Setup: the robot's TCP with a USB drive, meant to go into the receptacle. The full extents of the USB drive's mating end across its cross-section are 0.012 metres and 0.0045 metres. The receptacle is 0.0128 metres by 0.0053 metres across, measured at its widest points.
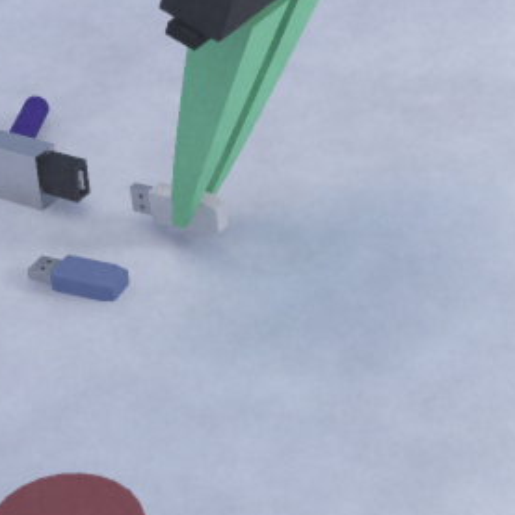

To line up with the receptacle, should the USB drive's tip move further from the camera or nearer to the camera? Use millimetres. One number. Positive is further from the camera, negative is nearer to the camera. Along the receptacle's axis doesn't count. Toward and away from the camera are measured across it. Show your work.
Tip at x=134, y=196, receptacle at x=82, y=181
Gap along the axis ≈ 23.6 mm
Pushed straight in, it lands at x=89, y=184
Its miss has a component of 7.9 px further from the camera
Scale that way ≈ 1.27 px/mm
Offset = 7.9 / 1.27 = 6.2 mm
Answer: -6.2
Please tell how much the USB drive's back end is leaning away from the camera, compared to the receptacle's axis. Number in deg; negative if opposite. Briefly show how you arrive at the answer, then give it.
Tip at x=134, y=196
30 mm back along its center line: x=191, y=210
If it were straight, that would be at x=193, y=213
The difference has a component of 2.6 px nearer to the camera
At about 1.19 px/mm, that's 2.6 / 1.19 = 2.2 mm
Its back end leans asin(2.2 / 30) = 4° that way, so its tip points further from the camera
Answer: -4
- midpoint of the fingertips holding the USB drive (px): x=189, y=218
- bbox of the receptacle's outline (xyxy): [77, 165, 87, 196]
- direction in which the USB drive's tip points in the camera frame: [-0.75, -0.17, 0.64]
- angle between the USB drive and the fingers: 65°
